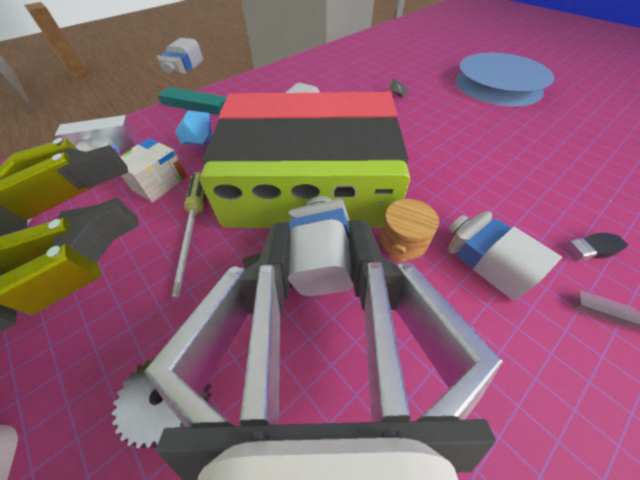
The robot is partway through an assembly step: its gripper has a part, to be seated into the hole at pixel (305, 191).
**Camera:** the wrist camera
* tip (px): (319, 202)
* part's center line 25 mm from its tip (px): (319, 231)
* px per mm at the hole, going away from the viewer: 1.1
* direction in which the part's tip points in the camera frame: [-0.02, -0.81, 0.59]
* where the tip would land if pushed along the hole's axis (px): (319, 196)
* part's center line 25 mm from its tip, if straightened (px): (318, 231)
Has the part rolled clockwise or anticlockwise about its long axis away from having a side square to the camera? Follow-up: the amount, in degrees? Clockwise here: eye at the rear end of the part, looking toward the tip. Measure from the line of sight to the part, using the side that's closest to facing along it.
anticlockwise, 16 degrees
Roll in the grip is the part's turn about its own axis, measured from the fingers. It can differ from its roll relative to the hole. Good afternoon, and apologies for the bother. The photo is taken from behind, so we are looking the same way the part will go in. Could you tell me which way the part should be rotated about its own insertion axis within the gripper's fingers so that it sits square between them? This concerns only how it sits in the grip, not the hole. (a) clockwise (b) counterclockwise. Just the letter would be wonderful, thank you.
a
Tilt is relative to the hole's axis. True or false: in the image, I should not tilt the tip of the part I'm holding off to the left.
True
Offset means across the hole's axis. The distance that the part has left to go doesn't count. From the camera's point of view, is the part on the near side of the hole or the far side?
The far side.
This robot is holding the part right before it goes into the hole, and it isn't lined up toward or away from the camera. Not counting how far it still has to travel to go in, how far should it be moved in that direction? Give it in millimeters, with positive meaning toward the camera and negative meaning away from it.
+3.5 mm
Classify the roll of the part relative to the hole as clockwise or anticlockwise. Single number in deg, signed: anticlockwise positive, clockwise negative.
16
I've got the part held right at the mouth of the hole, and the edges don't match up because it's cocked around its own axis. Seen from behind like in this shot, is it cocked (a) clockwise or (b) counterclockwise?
b
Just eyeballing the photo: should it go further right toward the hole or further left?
It should go further left.
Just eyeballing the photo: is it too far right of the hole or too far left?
It's too far right.
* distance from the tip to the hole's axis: 10.3 mm
